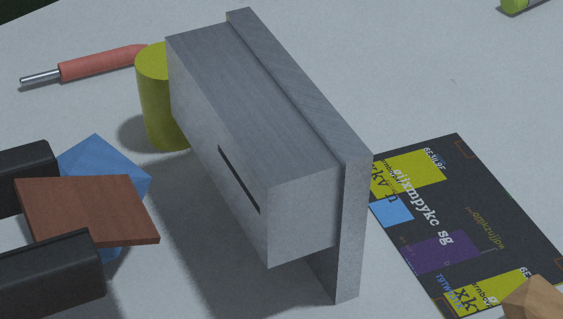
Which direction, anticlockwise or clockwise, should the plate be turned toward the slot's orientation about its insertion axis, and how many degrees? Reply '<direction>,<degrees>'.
clockwise,2
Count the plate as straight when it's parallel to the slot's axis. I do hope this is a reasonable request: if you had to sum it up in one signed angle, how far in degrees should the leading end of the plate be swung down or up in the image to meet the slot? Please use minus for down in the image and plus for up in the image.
+13°
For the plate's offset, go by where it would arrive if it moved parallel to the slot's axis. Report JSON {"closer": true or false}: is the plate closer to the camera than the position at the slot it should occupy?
{"closer": false}
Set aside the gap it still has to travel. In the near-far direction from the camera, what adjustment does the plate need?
Move it nearer the camera.
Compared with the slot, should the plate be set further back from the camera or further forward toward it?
Further forward
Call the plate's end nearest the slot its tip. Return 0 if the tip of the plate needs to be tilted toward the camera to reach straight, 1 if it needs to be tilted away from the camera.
0
